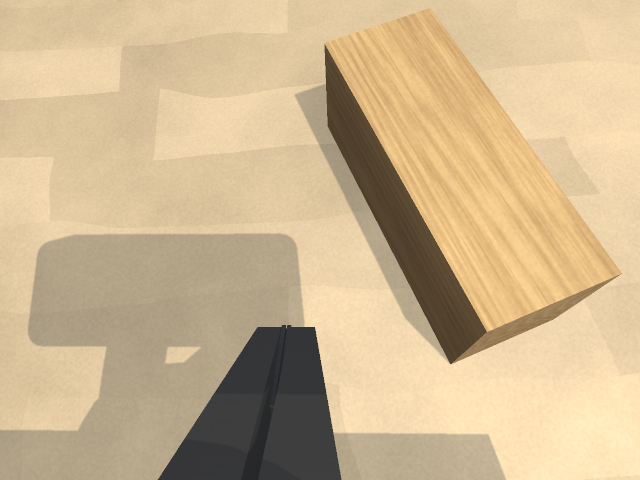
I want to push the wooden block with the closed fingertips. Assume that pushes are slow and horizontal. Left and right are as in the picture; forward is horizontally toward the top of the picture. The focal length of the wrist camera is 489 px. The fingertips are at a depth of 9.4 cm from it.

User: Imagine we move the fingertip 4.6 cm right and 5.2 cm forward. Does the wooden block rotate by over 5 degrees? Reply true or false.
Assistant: true

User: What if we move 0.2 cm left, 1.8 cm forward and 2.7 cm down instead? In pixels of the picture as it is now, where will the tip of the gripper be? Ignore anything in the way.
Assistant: [294, 298]

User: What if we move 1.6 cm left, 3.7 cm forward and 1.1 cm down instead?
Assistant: [232, 207]

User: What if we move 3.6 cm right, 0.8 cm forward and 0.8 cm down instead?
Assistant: [462, 315]

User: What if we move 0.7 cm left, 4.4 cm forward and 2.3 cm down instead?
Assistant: [275, 205]
